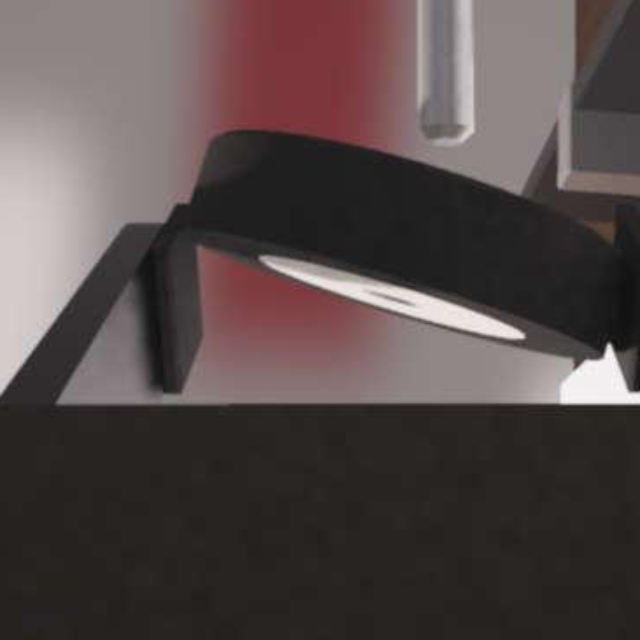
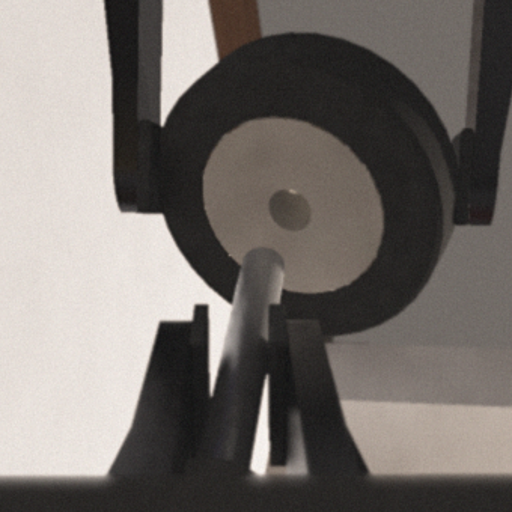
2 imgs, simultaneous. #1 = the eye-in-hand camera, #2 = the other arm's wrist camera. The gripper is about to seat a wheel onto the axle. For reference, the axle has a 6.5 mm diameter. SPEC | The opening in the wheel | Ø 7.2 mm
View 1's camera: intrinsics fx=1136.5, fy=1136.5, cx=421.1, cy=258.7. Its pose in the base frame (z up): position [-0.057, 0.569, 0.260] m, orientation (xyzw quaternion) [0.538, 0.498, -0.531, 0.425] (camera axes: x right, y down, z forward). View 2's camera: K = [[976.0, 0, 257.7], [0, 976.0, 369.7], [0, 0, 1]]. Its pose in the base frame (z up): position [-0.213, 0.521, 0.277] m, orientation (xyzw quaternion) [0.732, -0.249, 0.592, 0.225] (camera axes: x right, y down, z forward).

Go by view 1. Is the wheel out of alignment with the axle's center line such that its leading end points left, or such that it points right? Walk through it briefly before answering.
Leading end at x=419, y=205
10 mm back along its center line: x=393, y=291
If it were straight, that would be at x=419, y=295
The difference has a component of 25.9 px left
At about 9.08 px/mm, that's 25.9 / 9.08 = 2.9 mm
Its back end leans asin(2.9 / 10) = 17° that way, so its leading end points right
Final answer: right

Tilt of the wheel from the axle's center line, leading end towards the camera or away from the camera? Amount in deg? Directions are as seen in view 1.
1° towards

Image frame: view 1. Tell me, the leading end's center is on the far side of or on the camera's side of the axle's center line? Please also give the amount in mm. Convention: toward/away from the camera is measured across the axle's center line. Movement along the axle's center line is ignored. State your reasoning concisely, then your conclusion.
View 1: leading end at x=419, y=205, axle at x=446, y=141
View 2: leading end at x=289, y=210, axle at x=264, y=260
Let g be the gap along the axis, d the offset away from view 1's camera, and s the offset to the right in view 1
s ≈ -3.0 mm
In view 1 it looks 7.0 mm out along the axis: 0.97 g + 0.24 d = 7.0
In view 2 it looks 8.3 mm out along the axis: 0.55 g - 0.82 d - 0.14 s = 8.3
Solving: g = 8.2 mm, d = -4.1 mm
Final answer: 4.1 mm to the camera's side
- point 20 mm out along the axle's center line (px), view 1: x=446, y=314
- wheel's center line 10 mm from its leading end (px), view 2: x=312, y=182
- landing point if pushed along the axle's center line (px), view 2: x=284, y=238
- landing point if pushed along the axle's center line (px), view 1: x=419, y=133
